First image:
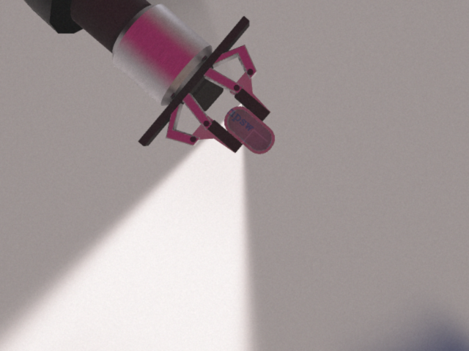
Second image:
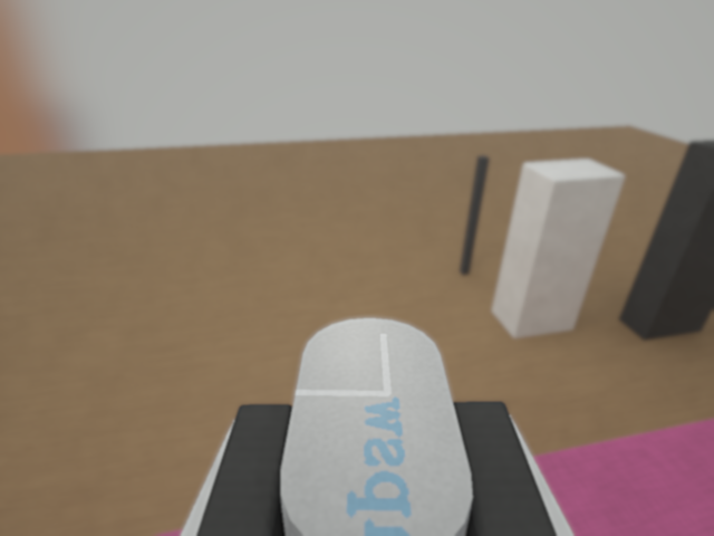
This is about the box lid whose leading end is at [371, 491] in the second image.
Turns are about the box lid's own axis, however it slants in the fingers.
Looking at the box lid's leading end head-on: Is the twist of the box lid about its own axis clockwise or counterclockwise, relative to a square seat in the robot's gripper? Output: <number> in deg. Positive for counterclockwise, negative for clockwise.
0
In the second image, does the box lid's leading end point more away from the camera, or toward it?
Away
